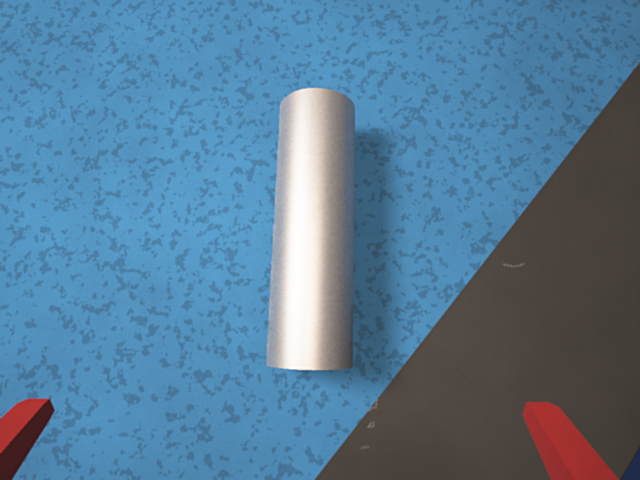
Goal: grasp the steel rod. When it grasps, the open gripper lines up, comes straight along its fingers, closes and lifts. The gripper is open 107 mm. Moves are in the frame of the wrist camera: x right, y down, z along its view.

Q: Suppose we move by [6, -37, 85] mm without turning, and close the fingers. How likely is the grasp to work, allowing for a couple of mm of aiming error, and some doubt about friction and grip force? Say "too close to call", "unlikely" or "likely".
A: too close to call
